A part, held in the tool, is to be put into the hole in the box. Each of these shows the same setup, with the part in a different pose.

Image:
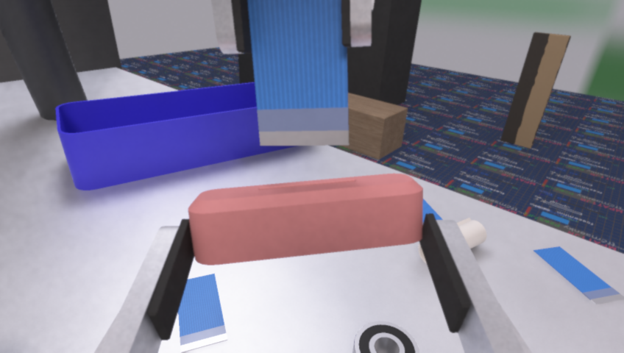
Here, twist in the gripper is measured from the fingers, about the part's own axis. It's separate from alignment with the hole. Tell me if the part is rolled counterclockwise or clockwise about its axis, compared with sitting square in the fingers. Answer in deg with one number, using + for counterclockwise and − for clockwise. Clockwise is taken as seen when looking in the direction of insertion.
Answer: -4
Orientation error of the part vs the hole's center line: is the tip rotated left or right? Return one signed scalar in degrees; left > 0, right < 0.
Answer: 1
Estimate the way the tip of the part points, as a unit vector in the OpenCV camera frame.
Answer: [0.05, 0.96, 0.28]

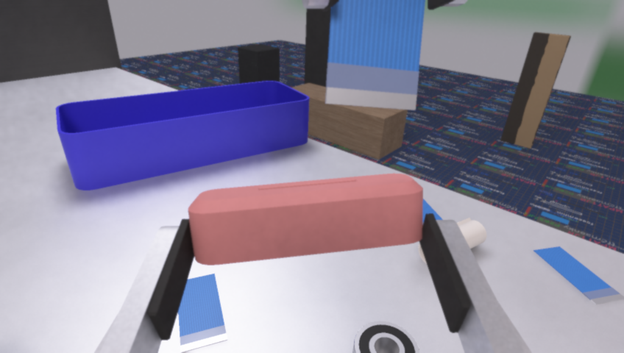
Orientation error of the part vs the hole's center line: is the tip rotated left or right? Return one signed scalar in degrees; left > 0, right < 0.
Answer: 6
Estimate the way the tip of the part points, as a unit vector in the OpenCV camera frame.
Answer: [-0.06, 0.99, 0.13]

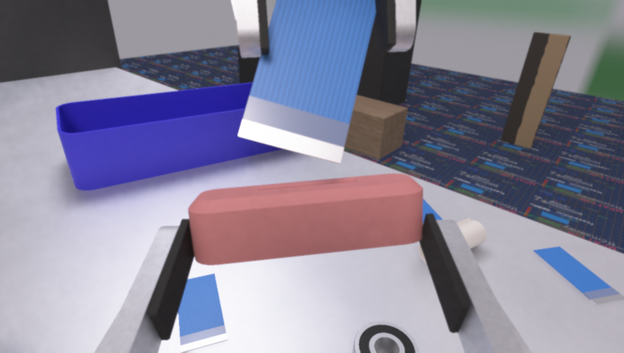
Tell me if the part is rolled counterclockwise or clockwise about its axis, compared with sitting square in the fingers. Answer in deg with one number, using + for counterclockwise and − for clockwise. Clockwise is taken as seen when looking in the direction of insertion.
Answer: 3
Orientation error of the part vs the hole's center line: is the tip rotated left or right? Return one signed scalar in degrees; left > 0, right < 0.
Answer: 18
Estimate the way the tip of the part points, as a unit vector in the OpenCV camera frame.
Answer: [-0.24, 0.96, -0.15]

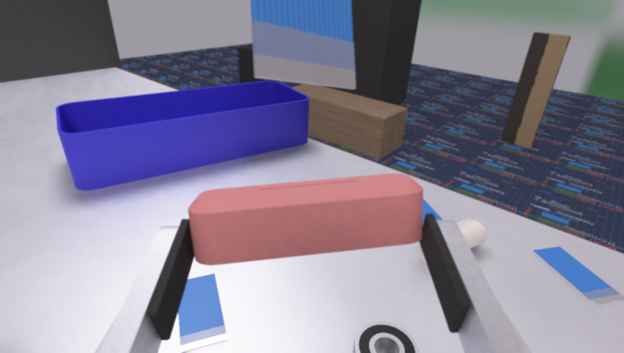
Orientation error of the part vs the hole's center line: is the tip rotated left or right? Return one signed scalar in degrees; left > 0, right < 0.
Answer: 1
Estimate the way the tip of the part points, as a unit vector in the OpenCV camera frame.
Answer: [0.05, 1.00, 0.04]

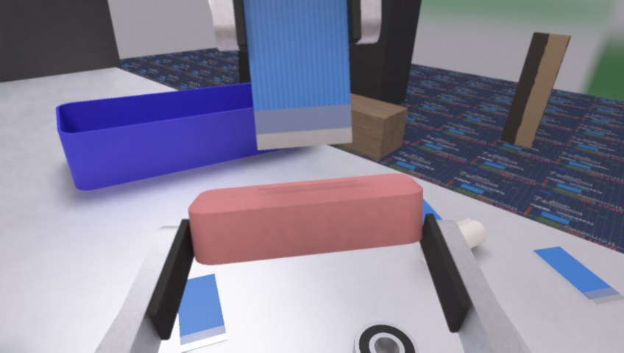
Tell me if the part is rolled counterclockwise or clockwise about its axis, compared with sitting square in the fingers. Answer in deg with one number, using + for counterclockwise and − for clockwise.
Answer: 0
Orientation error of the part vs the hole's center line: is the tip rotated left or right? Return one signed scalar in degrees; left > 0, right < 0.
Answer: 0
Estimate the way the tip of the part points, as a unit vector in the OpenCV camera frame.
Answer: [0.06, 0.97, 0.22]

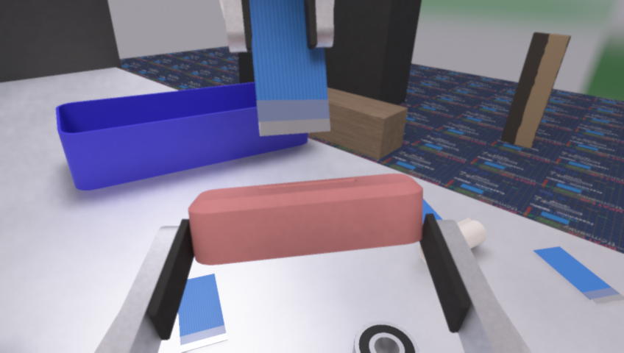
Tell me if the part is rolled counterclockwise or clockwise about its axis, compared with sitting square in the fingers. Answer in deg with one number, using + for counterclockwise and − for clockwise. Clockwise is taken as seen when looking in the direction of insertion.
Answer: 29
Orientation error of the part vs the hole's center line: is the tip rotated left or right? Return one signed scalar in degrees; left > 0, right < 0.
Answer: -1
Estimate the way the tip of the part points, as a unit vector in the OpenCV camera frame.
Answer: [0.08, 0.99, 0.11]

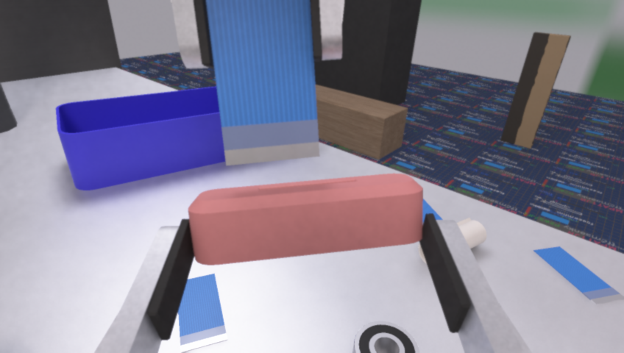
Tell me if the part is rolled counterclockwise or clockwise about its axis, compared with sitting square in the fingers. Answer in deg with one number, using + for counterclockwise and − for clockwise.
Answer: 11
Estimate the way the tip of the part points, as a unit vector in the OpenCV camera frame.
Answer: [0.06, 0.97, 0.24]

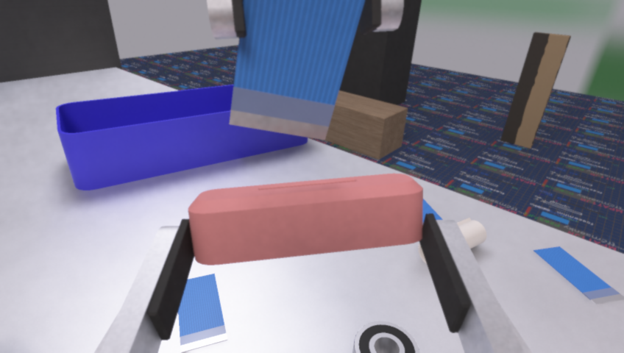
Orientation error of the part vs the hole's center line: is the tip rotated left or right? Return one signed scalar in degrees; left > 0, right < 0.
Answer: 15
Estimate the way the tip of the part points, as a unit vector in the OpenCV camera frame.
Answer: [-0.23, 0.80, 0.55]
